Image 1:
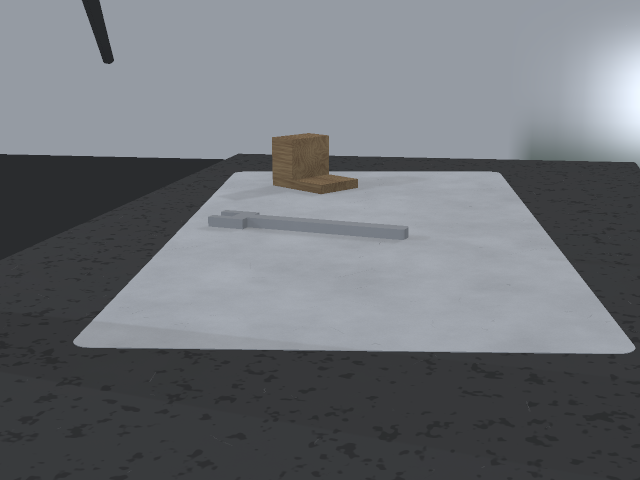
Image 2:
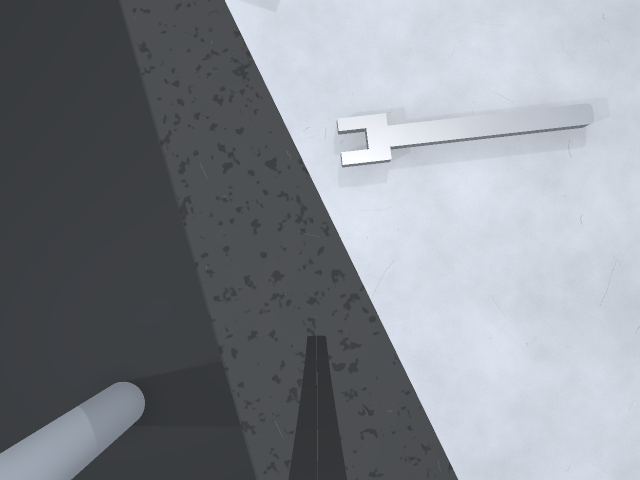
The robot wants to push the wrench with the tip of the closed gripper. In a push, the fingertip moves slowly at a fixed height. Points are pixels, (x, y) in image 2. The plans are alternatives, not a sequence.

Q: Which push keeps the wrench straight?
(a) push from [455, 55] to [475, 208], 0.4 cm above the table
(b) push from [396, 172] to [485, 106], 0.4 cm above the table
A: (b)
